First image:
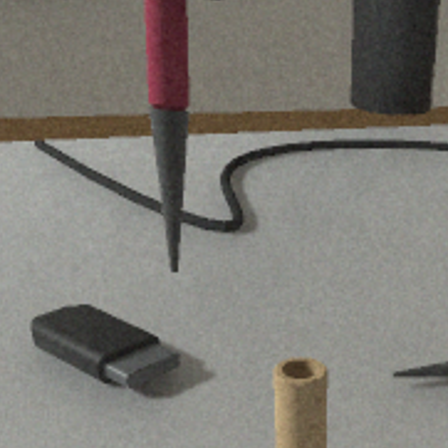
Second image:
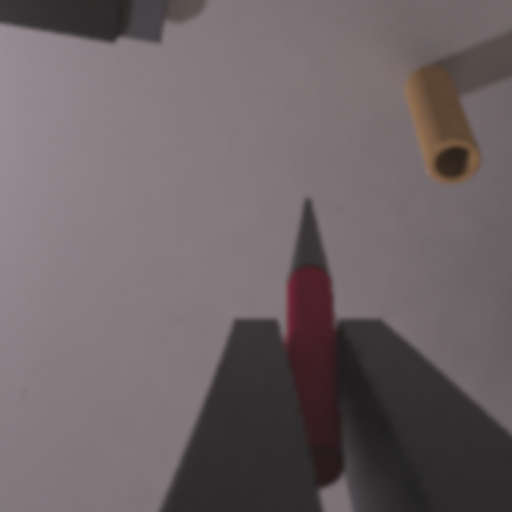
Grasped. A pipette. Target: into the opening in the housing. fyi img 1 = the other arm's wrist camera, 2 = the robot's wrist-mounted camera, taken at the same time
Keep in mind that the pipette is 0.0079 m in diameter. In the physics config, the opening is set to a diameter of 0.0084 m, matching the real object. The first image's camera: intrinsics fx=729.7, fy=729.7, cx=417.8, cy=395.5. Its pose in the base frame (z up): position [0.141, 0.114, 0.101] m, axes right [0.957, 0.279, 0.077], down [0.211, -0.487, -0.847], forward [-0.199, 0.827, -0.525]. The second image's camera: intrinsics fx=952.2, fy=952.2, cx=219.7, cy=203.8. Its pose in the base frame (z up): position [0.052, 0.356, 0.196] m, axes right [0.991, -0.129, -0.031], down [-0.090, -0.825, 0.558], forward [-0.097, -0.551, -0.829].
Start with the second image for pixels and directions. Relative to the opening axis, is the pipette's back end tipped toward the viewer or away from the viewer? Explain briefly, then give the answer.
Tip at [307, 201]
50 mm back along its center line: [311, 335]
If it were straight, that would be at [322, 374]
The difference has a component of 37.6 px toward the viewer
At about 4.73 px/mm, that's 37.6 / 4.73 = 7.9 mm
Its back end leans asin(7.9 / 50) = 9° that way, so its tip points away from the viewer
=> Toward

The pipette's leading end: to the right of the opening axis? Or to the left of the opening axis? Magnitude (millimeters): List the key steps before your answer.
Tip at [307, 201], opening at [453, 162]
Gap along the axis ≈ 15.5 mm
Pushed straight in, it lands at [304, 161]
Its miss has a component of 146.0 px to the left
Scale that way ≈ 4.67 px/mm
Offset = 146.0 / 4.67 = 31.3 mm
=> 31.3 mm left

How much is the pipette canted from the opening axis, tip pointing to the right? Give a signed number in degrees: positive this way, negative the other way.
0
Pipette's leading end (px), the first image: [174, 271]
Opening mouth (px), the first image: [300, 369]
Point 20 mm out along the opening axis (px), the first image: [300, 285]
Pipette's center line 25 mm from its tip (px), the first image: [170, 154]
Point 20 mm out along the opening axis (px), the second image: [471, 214]
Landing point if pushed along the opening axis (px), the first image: [180, 333]

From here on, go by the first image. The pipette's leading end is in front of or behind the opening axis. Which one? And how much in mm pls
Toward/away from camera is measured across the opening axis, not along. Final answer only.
19.1 mm behind
